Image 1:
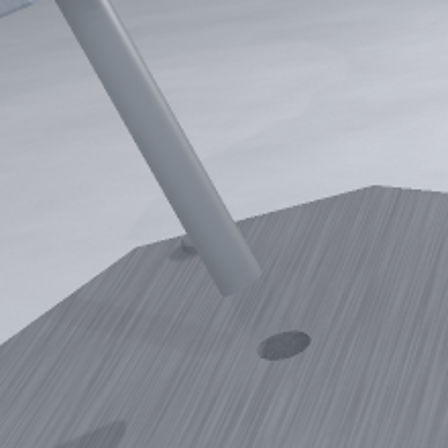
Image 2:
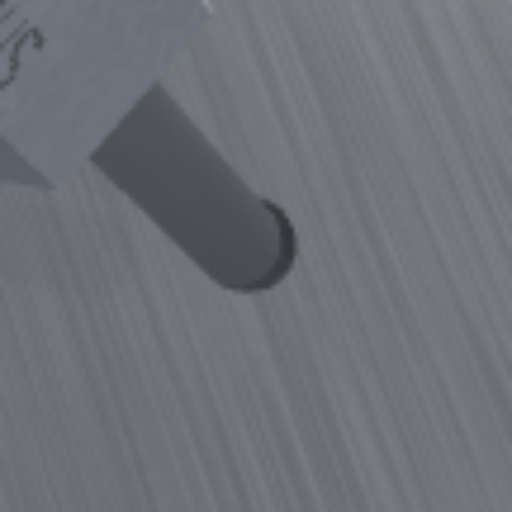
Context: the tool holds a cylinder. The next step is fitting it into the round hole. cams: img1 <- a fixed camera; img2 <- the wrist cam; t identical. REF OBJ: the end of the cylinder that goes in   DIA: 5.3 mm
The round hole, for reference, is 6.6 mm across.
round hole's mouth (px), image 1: (283, 345)
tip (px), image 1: (242, 283)
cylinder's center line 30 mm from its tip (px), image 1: (117, 61)
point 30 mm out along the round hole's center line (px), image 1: (237, 116)
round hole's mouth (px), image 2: (245, 242)
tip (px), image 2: (237, 242)
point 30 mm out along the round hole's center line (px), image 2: (298, 62)
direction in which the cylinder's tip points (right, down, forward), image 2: [0.35, 0.43, 0.83]
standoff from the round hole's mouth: 10 mm
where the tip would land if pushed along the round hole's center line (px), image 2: (222, 294)
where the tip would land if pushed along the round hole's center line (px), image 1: (257, 359)

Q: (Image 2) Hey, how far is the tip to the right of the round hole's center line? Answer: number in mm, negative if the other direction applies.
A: 0

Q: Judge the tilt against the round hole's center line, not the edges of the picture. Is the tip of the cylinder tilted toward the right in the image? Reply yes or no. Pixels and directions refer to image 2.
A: yes

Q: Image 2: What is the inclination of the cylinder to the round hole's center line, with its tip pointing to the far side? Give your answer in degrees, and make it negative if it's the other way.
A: 8

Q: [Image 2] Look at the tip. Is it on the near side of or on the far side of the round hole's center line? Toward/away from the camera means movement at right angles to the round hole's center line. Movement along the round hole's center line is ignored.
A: near side

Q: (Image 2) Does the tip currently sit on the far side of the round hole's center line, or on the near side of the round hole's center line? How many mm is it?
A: near side, 4 mm
